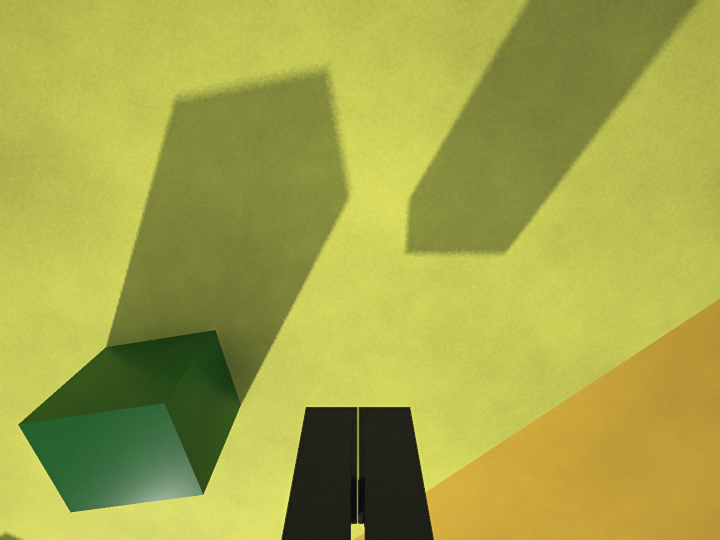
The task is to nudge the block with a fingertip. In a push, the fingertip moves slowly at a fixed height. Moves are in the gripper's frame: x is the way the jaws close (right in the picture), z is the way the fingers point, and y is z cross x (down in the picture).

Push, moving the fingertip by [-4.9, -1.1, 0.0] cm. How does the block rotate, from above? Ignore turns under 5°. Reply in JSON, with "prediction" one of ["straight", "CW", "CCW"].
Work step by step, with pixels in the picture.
The push goes from [358, 427] to [177, 395].
In the picture, it goes mostly left.
The center of mass is at [149, 413]. Projected to the push's height, it's at [136, 430].
The push's line passes above the center of mass.
Pushing left, above the center of mass, turns it counterclockwise.
Answer: {"prediction": "CCW"}
